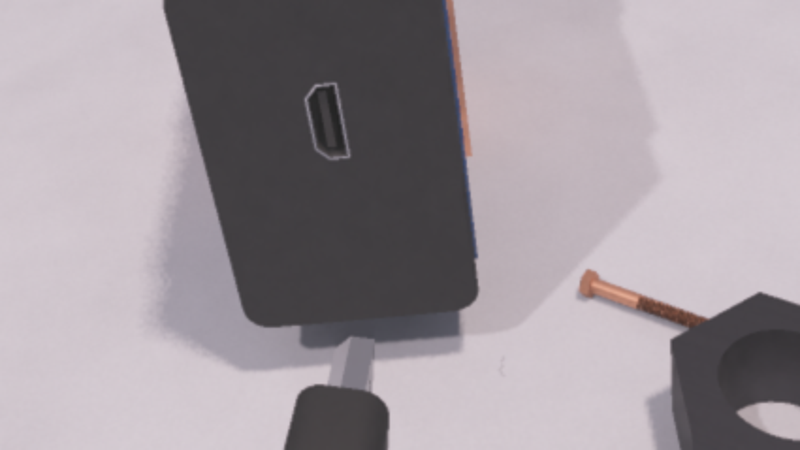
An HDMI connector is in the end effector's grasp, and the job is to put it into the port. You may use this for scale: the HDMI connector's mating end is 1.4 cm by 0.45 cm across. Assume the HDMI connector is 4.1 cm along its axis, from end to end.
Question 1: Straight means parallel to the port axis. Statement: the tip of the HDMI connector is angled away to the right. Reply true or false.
true
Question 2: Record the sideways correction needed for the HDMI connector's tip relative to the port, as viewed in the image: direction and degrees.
Left, 8°
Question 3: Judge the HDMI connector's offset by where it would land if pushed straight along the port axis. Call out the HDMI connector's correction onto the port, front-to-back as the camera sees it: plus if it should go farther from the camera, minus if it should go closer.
+5.2 mm
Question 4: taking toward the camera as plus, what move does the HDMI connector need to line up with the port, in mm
-5.2 mm
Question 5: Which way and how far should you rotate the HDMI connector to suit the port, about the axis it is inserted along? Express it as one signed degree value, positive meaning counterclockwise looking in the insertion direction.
+9°
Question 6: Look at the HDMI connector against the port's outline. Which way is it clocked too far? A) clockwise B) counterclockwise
A
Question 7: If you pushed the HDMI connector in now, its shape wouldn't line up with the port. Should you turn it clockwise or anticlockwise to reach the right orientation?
Turn it anticlockwise.
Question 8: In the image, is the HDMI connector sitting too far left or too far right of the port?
Right
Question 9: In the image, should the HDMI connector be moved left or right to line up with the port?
Left
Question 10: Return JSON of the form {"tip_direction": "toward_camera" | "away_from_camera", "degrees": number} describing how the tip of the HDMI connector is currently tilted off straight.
{"tip_direction": "away_from_camera", "degrees": 6}
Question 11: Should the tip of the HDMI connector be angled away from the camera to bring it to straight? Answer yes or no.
no
